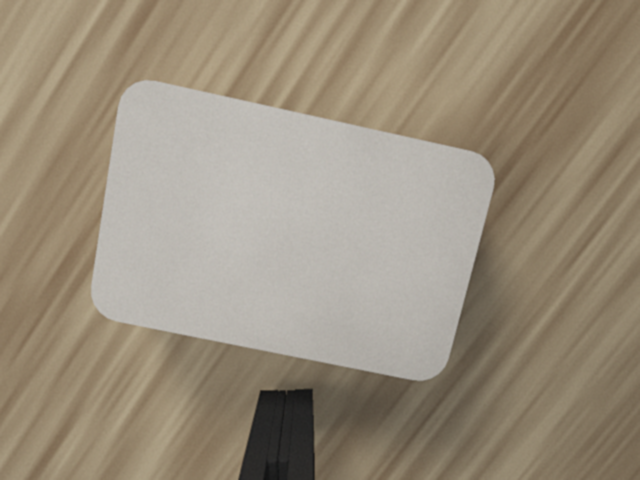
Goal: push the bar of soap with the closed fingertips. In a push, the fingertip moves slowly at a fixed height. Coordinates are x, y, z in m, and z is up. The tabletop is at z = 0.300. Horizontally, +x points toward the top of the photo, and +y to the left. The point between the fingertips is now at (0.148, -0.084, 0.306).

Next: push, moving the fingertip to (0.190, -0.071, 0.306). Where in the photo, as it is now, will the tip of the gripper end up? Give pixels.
(240, 281)

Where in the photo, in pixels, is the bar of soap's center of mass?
(293, 231)

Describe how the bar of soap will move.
It slides, and turns clockwise by about 15° (seen from above).

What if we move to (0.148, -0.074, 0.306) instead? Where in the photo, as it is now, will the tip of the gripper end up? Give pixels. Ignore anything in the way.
(252, 417)
